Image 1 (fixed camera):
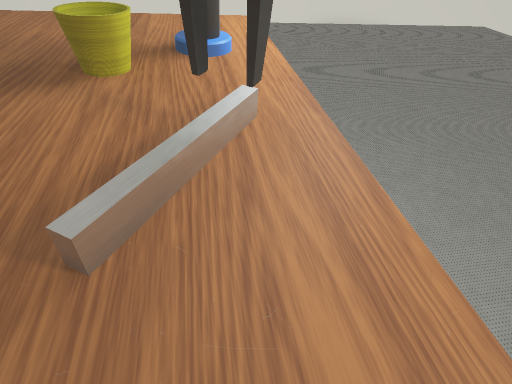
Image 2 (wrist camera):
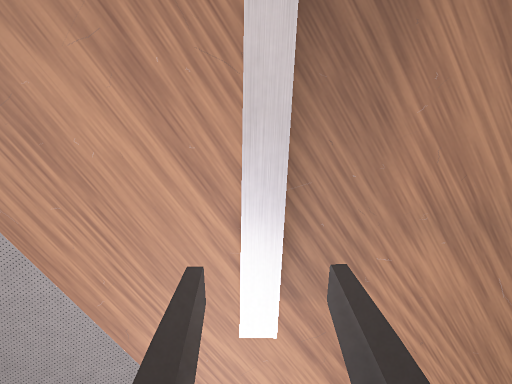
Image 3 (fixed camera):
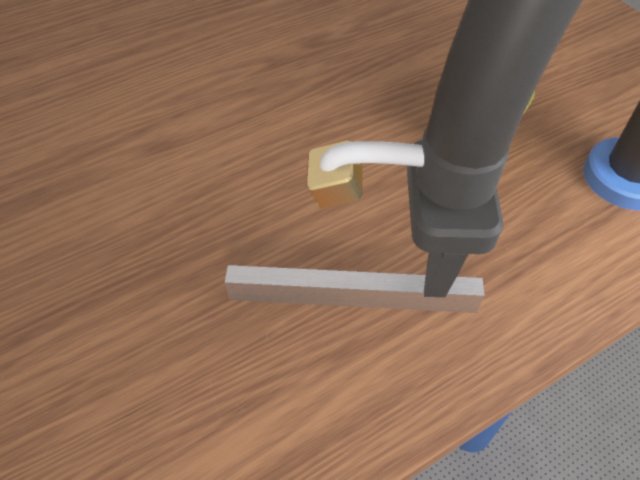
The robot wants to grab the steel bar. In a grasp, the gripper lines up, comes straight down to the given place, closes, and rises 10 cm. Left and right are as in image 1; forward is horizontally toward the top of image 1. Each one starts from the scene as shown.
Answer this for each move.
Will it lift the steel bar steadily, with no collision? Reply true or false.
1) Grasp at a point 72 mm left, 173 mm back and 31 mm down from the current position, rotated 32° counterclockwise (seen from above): false
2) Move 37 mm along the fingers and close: false
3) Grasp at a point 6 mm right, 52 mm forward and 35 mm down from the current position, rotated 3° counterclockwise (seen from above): false
